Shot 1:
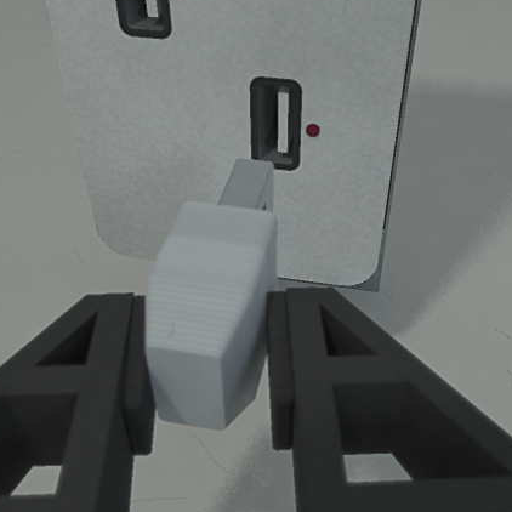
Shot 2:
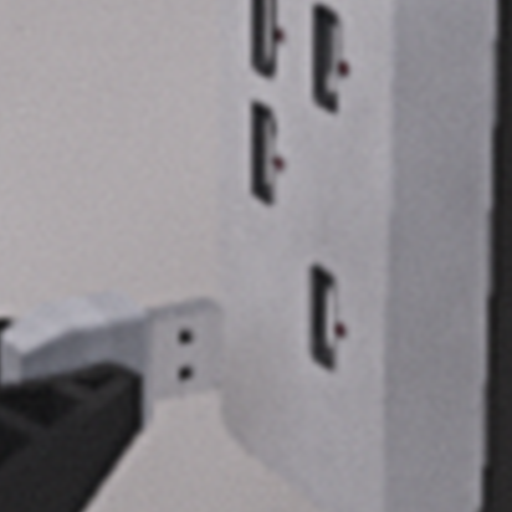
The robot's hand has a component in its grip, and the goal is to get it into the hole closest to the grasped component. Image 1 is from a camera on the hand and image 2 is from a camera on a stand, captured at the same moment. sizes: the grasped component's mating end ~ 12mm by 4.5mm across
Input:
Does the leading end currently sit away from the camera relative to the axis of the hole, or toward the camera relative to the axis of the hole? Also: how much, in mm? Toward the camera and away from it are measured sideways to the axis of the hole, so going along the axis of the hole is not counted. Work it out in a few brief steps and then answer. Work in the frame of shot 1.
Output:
Shot 1: leading end at (255, 199), hole at (275, 125)
Shot 2: leading end at (215, 341), hole at (322, 317)
Let g be the gap along the axis, d the offset away from shot 1's camera, and s the offset to the right in shot 1
s ≈ 0.7 mm
In shot 1 it looks 9.2 mm out along the axis: 0.55 g + 0.84 d - 0.01 s = 9.2
In shot 2 it looks 14.9 mm out along the axis: 0.89 g + 0.31 d - 0.35 s = 14.9
Solving: g = 17.1 mm, d = -0.2 mm
=> 0.2 mm toward
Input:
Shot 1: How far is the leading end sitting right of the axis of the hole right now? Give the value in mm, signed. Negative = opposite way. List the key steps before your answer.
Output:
Leading end at (255, 199), hole at (275, 125)
Gap along the axis ≈ 17.2 mm
Pushed straight in, it lands at (280, 125)
Its miss has a component of 4.9 px right
Scale that way ≈ 7.1 px/mm
Offset = 4.9 / 7.1 = 0.7 mm
=> +0.7
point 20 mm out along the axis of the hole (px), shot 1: (245, 212)
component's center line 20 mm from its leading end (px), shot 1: (214, 314)
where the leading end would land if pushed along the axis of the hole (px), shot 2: (325, 318)
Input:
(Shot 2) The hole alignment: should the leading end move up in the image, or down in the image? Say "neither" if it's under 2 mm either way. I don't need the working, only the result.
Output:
neither
